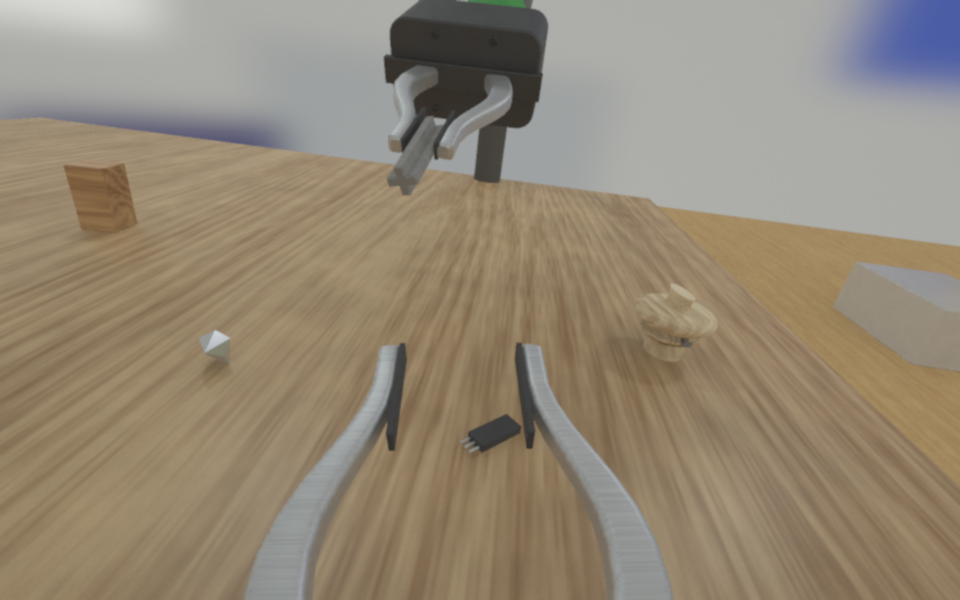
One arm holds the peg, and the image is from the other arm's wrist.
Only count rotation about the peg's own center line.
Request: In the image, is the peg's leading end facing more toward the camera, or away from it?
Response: toward
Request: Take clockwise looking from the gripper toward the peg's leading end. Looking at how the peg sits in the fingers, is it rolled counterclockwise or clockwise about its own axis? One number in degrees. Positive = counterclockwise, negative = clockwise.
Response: -14
